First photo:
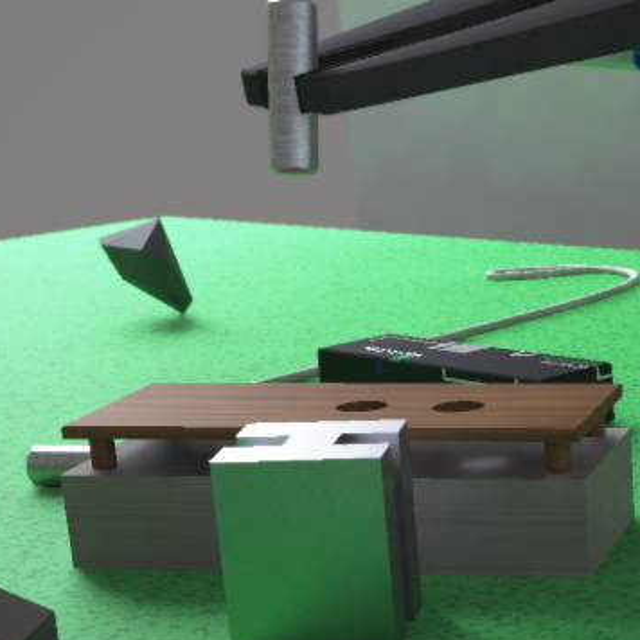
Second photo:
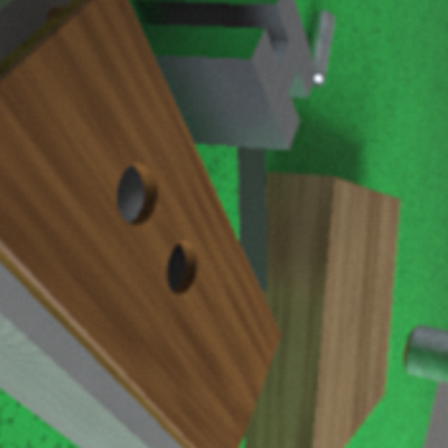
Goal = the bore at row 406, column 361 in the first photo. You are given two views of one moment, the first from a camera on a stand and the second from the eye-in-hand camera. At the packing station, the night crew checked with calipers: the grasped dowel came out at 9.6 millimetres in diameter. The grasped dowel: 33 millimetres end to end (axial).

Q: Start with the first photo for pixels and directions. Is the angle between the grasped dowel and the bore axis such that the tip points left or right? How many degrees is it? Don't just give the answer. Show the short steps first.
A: Tip at [294, 174]
30 mm back along its center line: [292, 15]
If it were straight, that would be at [278, 14]
The difference has a component of 14.1 px right
At about 5.23 px/mm, that's 14.1 / 5.23 = 2.7 mm
Its rear end leans asin(2.7 / 30) = 5° that way, so its tip points left
=> 5° left
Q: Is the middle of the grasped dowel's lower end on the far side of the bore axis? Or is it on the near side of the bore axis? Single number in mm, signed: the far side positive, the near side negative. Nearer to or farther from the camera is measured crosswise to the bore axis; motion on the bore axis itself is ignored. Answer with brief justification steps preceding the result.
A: The first photo: tip at [294, 174], bore at [361, 406]
The second photo: tip at [409, 347], bore at [182, 267]
Let g be the gap along the axis, d the offset away from the first photo's camera, and s the offset to the right in the first photo
s ≈ -9.0 mm
In the first photo it looks 46.2 mm out along the axis: 0.98 g + 0.2 d = 46.2
In the second photo it looks 11.4 mm across the axis (down is positive): 0.97 d - 0.25 s = 11.4
Solving: g = 45.2 mm, d = 9.4 mm
=> 9.4
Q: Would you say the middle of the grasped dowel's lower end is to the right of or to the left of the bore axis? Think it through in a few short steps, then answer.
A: Tip at [294, 174], bore at [361, 406]
Gap along the axis ≈ 45.3 mm
Pushed straight in, it lands at [316, 400]
Its miss has a component of 44.4 px left
Scale that way ≈ 4.96 px/mm
Offset = 44.4 / 4.96 = 9.0 mm
=> Left
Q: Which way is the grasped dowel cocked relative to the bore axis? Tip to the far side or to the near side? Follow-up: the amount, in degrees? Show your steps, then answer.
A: If it were straight, the grasped dowel would be seen about 85° from end-on
It's seen about 93° from end-on
Its rear end leans 93 - 85 = 8° to the far side, so its tip points to the near side
=> 8° to the near side
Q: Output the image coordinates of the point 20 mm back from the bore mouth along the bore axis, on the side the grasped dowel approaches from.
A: [352, 307]
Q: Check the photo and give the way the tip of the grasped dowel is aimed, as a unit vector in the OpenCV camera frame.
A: [-0.03, 0.98, 0.20]
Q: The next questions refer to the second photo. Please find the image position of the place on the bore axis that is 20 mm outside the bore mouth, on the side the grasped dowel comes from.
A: [280, 276]
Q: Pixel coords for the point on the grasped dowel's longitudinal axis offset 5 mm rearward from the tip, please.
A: [434, 353]
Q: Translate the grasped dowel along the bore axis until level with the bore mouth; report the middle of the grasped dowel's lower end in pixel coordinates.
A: [191, 324]
